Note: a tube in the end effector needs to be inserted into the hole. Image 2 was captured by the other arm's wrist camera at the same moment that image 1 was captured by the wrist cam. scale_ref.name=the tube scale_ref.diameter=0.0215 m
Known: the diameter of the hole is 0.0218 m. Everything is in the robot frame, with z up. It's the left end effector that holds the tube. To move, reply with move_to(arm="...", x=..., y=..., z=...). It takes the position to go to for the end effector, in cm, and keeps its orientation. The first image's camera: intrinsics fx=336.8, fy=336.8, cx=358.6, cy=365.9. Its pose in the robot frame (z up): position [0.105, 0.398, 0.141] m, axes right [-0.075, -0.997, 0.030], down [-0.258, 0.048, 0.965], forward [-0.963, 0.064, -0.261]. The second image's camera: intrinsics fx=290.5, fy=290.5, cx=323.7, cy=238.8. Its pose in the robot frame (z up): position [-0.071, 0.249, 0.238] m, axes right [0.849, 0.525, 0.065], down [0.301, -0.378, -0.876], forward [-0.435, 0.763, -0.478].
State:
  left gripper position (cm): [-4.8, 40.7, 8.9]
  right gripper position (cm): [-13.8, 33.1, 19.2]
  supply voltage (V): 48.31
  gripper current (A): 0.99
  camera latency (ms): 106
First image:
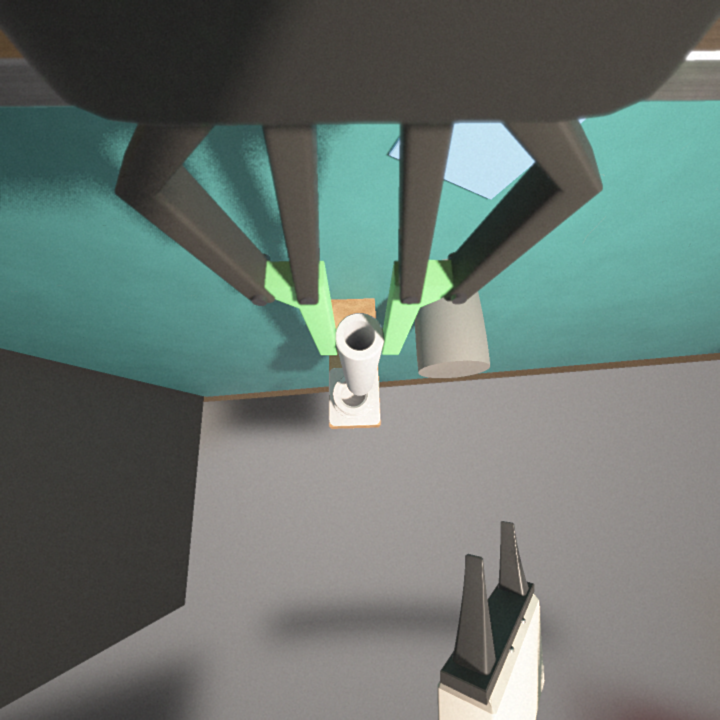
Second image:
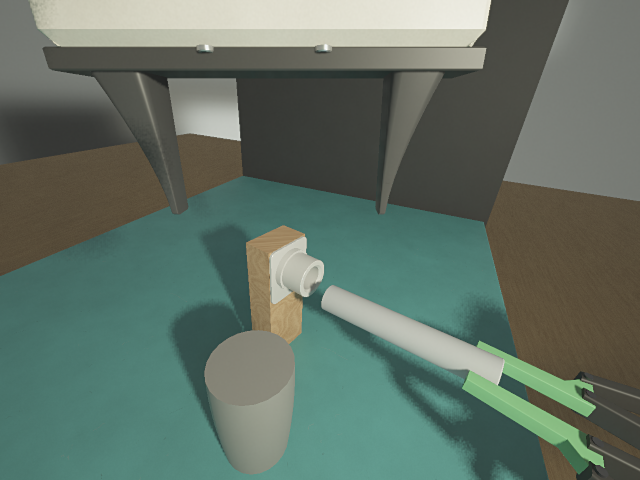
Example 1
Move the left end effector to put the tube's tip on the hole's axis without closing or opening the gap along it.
move_to(arm="left", x=-4.8, y=41.3, z=9.4)
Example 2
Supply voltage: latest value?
48.31 V
